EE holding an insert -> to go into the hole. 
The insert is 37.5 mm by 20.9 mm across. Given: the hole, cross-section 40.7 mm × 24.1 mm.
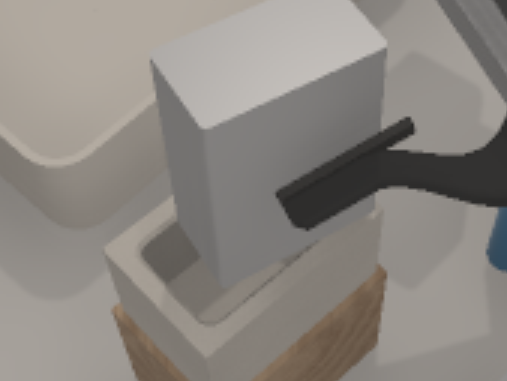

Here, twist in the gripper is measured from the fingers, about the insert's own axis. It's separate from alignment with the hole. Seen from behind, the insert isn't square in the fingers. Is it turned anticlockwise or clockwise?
anticlockwise
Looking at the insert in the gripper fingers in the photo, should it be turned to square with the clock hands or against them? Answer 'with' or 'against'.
with
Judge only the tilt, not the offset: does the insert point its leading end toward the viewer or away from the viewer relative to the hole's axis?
toward
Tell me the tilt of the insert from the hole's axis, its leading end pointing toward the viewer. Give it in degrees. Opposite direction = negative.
6
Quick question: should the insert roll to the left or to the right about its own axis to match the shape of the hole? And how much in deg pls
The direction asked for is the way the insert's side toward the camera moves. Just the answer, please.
11° right
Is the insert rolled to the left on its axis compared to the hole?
yes
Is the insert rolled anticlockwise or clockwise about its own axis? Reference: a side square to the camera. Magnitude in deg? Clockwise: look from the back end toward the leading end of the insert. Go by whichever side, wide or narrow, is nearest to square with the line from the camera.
28° anticlockwise
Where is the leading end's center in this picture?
[276, 214]
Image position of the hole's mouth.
[245, 228]
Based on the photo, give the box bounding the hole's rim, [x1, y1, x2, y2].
[135, 139, 352, 326]
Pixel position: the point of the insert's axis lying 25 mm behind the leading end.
[273, 141]
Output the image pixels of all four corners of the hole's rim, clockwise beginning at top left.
[135, 249], [278, 139], [352, 207], [209, 326]
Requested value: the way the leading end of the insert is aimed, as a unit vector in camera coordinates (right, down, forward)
[-0.04, 0.60, 0.80]
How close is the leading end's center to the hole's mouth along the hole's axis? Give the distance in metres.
0.0033 m
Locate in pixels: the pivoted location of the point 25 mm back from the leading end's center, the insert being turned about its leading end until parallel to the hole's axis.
[273, 151]
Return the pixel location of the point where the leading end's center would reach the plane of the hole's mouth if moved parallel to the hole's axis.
[277, 221]
